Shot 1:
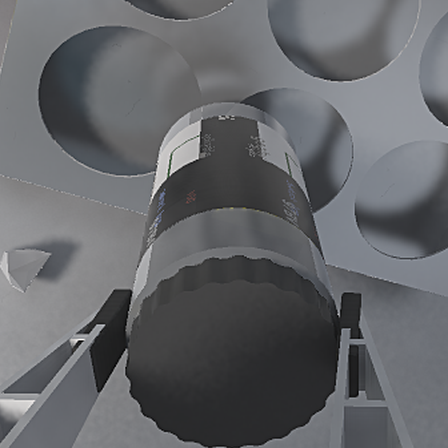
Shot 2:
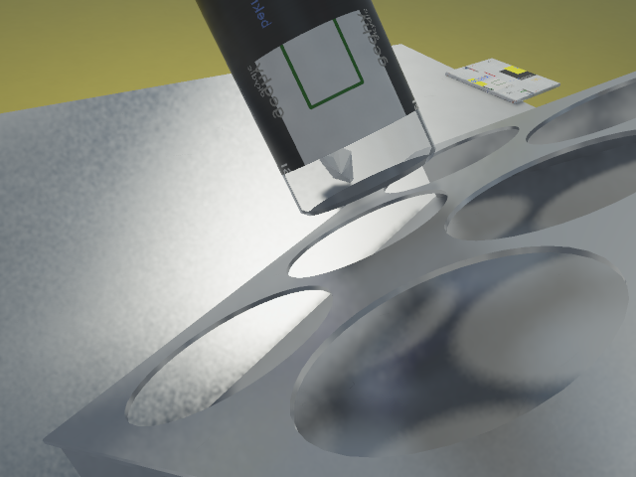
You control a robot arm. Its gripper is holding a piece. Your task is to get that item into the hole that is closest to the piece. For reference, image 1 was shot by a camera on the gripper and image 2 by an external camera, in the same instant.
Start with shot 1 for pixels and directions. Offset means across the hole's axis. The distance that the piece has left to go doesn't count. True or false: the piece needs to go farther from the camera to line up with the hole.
True
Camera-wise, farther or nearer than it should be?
Nearer
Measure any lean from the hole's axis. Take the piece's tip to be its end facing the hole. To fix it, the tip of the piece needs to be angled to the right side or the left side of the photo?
It needs to be angled to the left side.
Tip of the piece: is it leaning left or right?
Right.
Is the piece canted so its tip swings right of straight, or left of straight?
Right
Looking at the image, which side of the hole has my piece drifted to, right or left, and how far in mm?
Left, 23.5 mm
